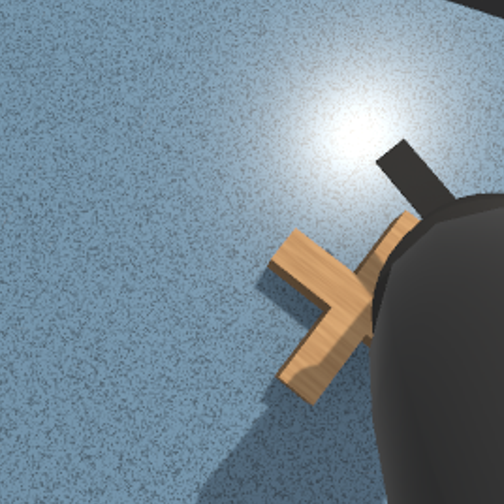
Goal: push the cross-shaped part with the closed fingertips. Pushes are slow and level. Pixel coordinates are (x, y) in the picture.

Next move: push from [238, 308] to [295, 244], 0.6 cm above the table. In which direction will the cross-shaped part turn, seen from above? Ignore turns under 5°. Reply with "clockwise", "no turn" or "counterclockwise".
clockwise
